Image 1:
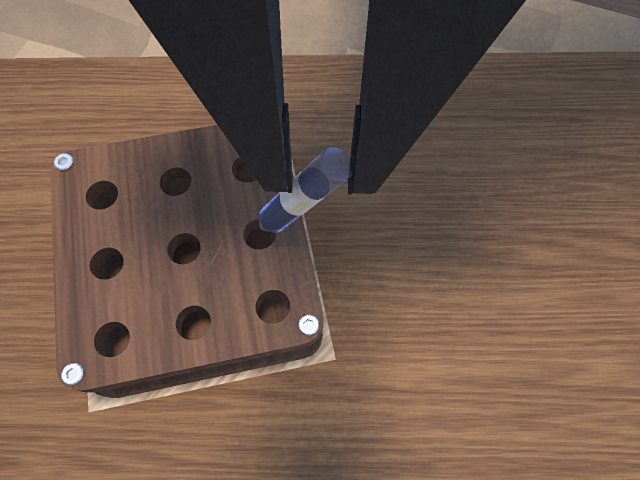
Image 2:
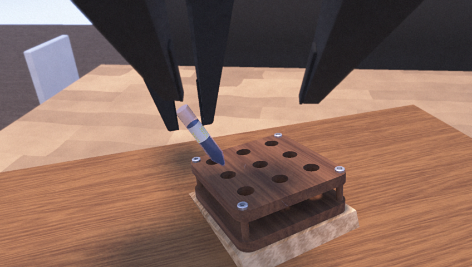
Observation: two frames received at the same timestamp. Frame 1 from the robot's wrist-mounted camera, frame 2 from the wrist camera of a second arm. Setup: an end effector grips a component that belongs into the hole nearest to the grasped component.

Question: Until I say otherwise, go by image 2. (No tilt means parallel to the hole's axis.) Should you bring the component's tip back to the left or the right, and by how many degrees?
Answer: The left, 26.8°
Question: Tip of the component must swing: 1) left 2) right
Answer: 1
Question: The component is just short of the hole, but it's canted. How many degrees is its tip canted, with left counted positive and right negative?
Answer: -26.8°
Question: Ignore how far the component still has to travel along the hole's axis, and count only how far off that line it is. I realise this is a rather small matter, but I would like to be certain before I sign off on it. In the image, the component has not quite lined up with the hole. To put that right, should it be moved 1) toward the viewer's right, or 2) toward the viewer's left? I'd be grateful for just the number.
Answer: 1
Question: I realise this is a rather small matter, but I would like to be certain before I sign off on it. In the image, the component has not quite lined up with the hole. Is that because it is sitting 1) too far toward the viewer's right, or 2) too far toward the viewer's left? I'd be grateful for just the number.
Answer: 2
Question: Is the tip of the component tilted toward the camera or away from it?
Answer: away
